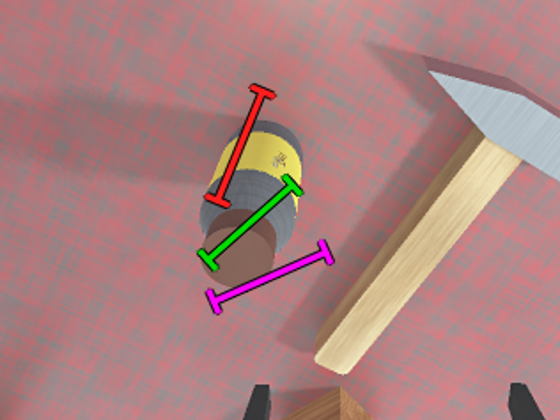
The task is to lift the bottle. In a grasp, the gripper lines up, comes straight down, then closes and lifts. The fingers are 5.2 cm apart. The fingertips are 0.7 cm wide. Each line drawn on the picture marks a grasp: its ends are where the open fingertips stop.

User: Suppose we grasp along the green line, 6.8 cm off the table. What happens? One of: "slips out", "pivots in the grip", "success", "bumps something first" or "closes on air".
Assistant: success
